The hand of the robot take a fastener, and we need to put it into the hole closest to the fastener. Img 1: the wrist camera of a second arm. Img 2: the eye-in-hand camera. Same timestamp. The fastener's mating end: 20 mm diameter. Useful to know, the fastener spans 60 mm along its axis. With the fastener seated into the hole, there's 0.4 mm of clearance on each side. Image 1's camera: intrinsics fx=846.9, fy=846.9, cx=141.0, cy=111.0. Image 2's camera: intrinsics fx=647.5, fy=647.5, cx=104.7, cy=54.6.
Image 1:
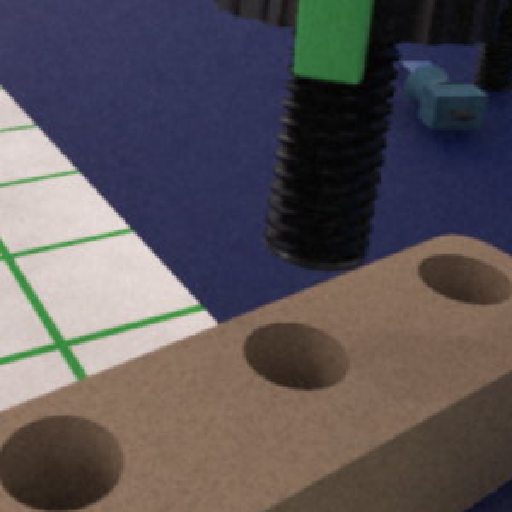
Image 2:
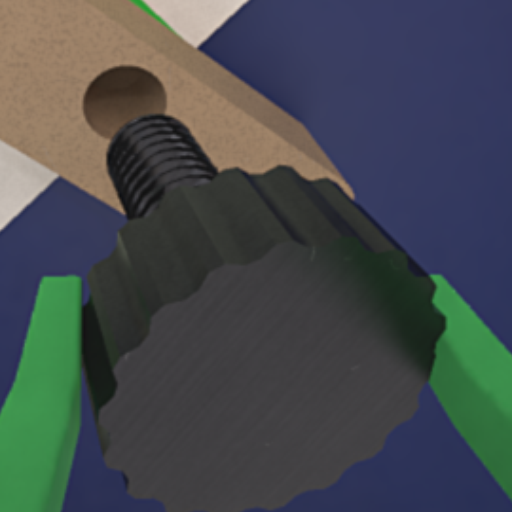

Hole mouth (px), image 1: [296, 354]
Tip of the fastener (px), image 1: [313, 250]
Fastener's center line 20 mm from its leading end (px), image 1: [329, 149]
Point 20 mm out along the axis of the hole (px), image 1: [307, 267]
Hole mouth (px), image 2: [125, 104]
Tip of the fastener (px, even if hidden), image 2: [149, 152]
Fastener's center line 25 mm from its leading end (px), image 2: [189, 224]
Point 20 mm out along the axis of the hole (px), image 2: [134, 146]
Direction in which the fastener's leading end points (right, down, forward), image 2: [-0.22, -0.38, 0.90]
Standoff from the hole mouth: 22.1 mm
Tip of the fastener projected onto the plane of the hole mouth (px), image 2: [136, 106]
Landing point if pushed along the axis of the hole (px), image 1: [301, 346]
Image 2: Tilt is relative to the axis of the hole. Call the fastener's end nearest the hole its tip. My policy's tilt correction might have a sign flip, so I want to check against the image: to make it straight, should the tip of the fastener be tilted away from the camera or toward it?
The tip should be tilted away from the camera.
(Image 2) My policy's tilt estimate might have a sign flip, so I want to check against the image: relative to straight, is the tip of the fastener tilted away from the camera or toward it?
The tip is tilted toward the camera.
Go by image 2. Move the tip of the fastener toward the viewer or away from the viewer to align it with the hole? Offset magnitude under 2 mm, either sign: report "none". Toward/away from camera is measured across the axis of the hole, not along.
none
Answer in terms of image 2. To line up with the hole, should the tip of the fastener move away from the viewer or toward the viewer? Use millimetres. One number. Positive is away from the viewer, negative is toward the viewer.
-1.2
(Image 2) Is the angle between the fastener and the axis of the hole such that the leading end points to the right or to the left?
Left
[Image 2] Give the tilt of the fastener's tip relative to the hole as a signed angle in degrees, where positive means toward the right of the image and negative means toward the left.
-8°
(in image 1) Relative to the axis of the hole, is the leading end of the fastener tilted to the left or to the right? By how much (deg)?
1° left
